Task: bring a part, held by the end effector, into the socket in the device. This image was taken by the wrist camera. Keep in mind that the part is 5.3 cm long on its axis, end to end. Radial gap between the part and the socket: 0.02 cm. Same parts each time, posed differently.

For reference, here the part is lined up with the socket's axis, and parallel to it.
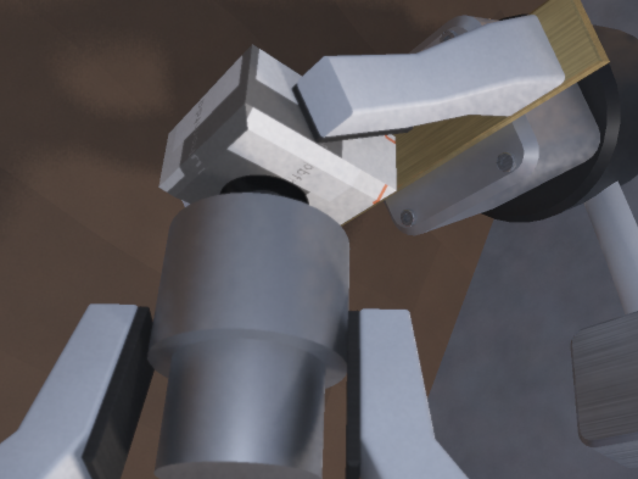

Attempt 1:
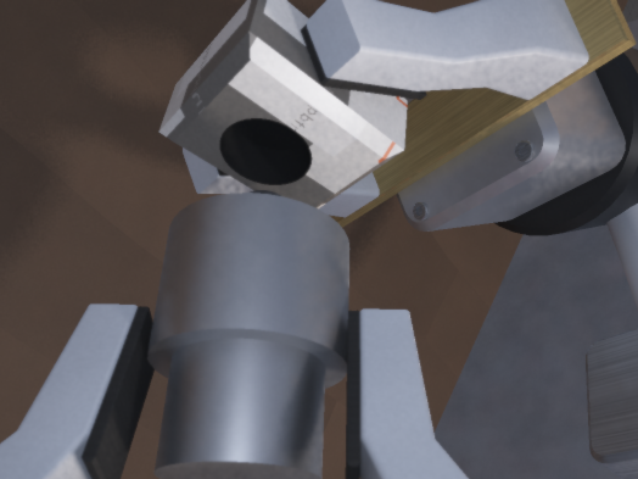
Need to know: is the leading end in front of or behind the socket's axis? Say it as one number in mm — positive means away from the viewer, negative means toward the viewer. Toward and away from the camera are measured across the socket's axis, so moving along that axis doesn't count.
9
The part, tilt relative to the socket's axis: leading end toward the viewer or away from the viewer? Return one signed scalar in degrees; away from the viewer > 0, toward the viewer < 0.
-3.6
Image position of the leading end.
(264, 202)
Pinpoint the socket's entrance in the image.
(266, 153)
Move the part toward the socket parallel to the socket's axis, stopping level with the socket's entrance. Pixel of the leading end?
(268, 184)
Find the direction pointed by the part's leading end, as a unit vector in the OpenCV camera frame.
[0.01, -0.89, 0.45]
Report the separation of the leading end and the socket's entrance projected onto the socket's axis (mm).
5

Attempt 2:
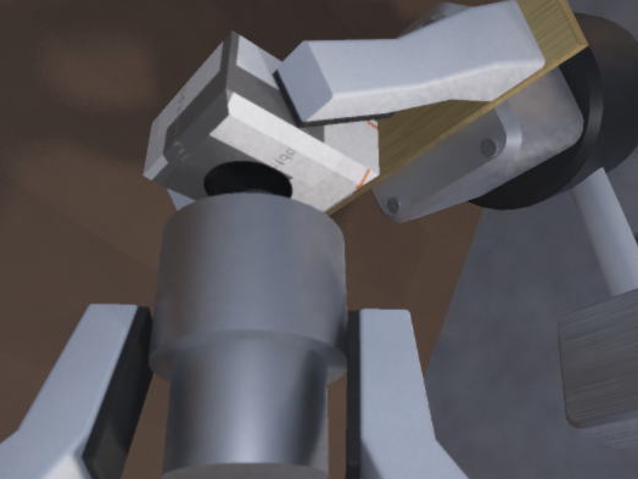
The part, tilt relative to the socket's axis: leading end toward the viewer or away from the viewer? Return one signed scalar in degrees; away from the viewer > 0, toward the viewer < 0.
-0.1
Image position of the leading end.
(256, 201)
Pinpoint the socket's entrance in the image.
(248, 188)
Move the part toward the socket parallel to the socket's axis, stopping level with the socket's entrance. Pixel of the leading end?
(257, 188)
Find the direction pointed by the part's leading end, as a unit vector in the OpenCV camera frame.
[-0.04, -0.90, 0.44]
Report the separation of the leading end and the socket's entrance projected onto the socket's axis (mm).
3

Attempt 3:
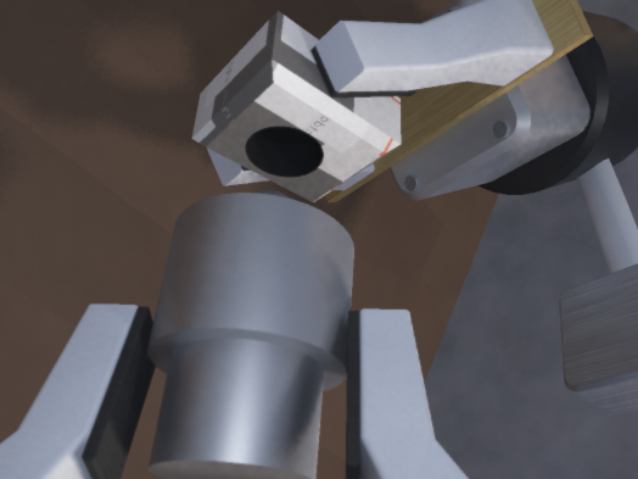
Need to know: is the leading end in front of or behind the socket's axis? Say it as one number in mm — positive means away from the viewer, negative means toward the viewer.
-9
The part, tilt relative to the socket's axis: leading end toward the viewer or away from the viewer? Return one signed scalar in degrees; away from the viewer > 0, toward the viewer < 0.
-0.3
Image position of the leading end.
(271, 203)
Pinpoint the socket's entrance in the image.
(284, 153)
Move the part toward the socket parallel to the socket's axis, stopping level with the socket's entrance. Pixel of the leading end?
(279, 125)
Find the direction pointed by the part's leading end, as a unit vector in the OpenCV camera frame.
[0.06, -0.89, 0.45]
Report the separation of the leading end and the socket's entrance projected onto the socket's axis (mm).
20

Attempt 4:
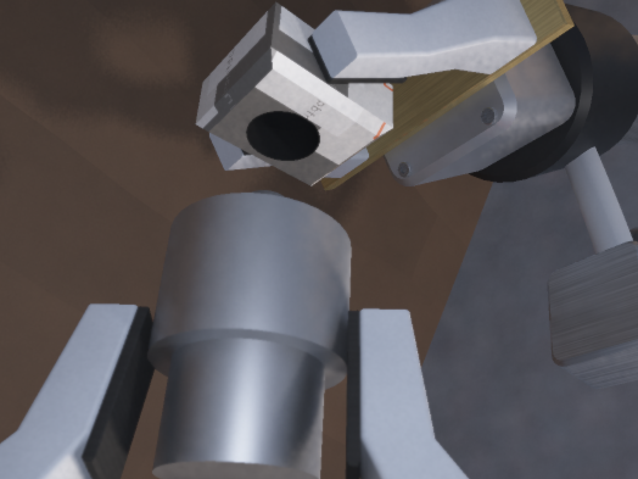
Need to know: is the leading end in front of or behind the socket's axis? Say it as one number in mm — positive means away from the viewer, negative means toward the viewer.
-13
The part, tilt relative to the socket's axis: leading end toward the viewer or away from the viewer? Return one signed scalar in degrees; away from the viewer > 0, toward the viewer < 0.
0.0
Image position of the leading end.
(266, 203)
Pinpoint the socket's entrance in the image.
(283, 137)
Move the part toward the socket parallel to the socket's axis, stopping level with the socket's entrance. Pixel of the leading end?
(277, 95)
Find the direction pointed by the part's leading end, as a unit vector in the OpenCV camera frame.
[0.03, -0.89, 0.45]
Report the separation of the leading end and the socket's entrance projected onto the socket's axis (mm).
28

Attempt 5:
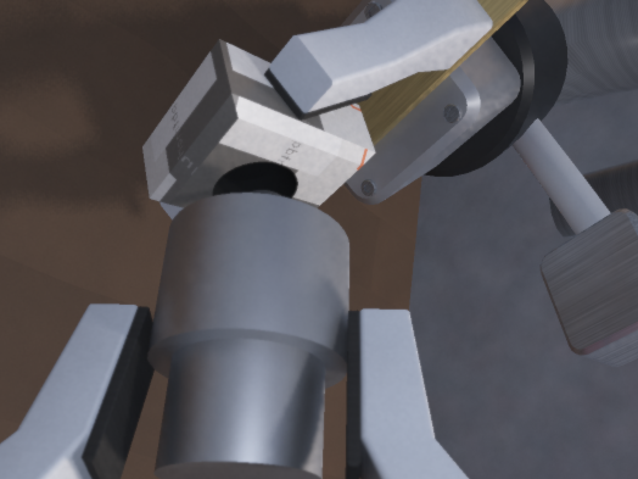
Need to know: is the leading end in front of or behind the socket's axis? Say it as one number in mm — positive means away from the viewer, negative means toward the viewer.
-2
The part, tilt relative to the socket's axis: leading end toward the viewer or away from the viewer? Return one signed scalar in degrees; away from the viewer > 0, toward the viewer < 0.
0.0
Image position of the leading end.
(264, 202)
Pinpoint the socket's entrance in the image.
(255, 190)
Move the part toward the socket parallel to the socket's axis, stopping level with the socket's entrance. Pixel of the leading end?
(259, 182)
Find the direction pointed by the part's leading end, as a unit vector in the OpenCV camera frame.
[0.01, -0.89, 0.45]
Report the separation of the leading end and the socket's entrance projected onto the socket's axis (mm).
5

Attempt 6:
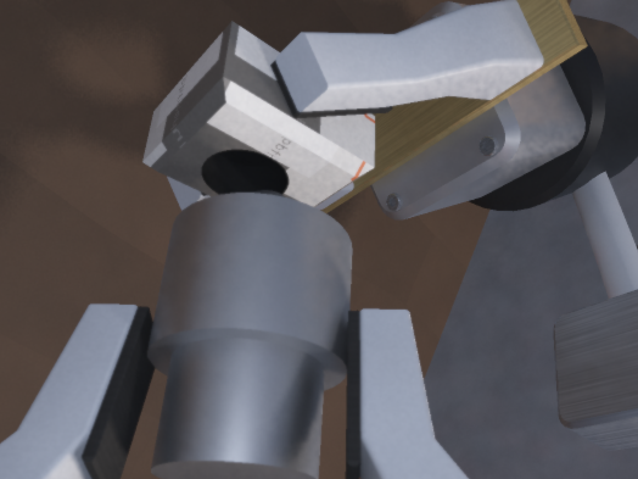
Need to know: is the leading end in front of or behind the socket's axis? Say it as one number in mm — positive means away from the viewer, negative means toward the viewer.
-1
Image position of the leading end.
(268, 203)
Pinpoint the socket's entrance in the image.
(245, 177)
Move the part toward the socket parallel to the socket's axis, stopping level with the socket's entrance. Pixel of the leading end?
(271, 178)
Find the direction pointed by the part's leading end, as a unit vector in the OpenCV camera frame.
[0.04, -0.89, 0.45]
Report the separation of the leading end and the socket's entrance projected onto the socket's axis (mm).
6

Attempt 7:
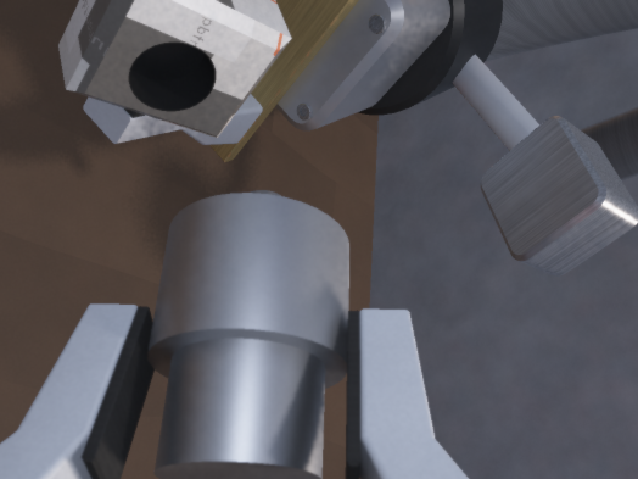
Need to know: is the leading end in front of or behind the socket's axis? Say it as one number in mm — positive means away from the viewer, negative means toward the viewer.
8
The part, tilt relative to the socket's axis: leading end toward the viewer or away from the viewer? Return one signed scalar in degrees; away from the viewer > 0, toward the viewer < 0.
-0.8
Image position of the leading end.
(264, 202)
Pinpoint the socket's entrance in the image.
(173, 78)
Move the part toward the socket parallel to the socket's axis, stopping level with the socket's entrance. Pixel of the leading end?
(229, 96)
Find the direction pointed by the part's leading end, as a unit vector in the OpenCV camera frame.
[0.01, -0.89, 0.45]
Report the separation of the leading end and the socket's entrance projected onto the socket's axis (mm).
30
